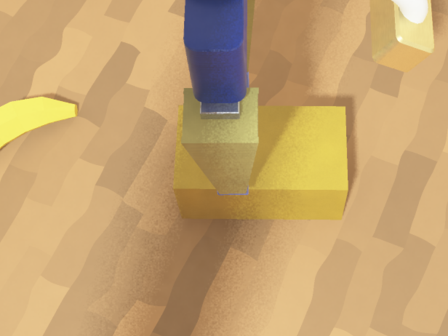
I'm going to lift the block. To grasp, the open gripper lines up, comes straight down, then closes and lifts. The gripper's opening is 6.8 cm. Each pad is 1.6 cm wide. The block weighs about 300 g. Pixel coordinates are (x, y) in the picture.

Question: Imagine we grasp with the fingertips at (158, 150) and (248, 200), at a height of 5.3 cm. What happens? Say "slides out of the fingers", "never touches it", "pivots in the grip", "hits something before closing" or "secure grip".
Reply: never touches it
